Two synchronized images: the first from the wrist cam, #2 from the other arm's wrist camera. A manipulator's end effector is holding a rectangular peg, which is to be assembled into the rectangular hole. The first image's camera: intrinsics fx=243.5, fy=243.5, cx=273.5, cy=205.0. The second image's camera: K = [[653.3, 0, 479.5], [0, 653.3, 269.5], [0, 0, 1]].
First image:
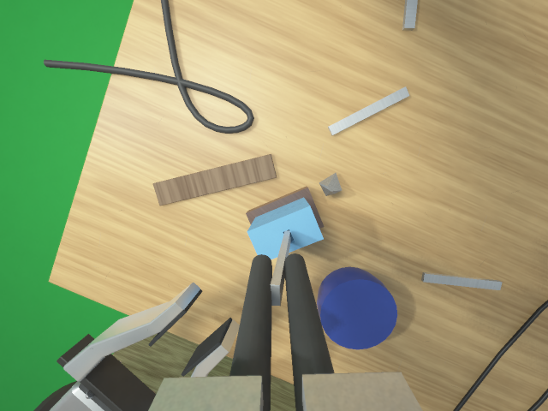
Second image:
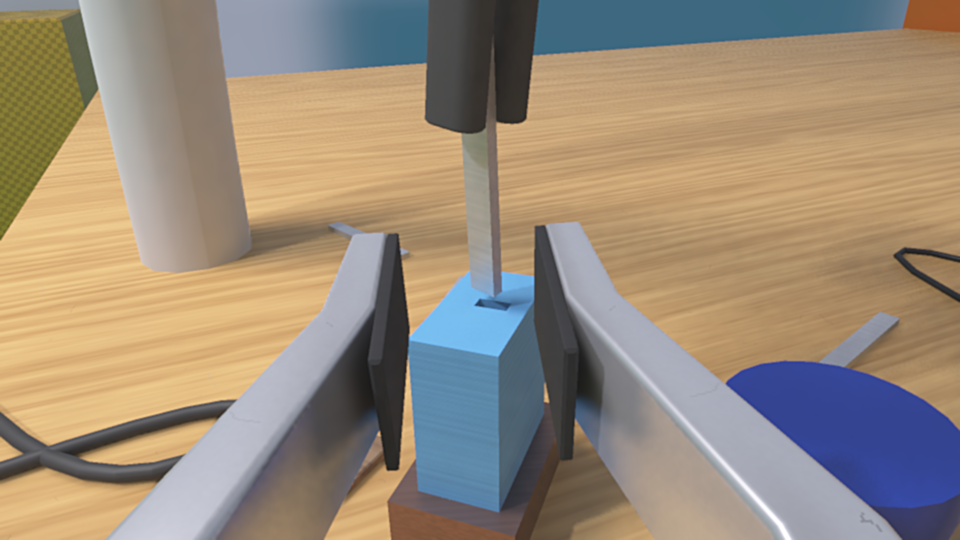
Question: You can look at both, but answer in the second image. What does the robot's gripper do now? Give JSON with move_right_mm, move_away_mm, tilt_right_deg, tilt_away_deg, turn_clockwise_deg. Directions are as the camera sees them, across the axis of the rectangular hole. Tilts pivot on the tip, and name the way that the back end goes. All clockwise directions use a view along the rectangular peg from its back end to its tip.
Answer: {"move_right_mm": 1.8, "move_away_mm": -0.5, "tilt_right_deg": 2, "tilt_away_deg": 5, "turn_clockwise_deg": -21}
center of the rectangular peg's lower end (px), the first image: (287, 236)
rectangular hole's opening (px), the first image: (288, 237)
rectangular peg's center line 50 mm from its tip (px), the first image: (281, 267)
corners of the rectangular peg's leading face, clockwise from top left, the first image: (284, 230), (290, 230), (290, 242), (285, 242)
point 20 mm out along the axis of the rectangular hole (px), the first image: (289, 245)
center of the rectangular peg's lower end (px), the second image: (486, 290)
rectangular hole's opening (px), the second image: (492, 304)
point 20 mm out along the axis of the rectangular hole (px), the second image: (492, 241)
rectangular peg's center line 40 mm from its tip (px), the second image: (480, 158)
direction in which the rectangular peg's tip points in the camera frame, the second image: [0.05, 0.87, 0.49]
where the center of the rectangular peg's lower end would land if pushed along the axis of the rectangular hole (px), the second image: (486, 303)
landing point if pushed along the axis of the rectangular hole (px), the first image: (287, 234)
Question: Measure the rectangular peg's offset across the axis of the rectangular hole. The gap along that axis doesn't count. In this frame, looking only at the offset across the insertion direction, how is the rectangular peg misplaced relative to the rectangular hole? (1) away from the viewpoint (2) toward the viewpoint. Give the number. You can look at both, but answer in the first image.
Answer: 2
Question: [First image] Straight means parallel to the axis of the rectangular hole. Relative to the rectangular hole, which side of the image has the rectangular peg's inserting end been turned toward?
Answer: Right
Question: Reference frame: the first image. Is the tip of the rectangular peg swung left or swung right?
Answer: It's swung right.
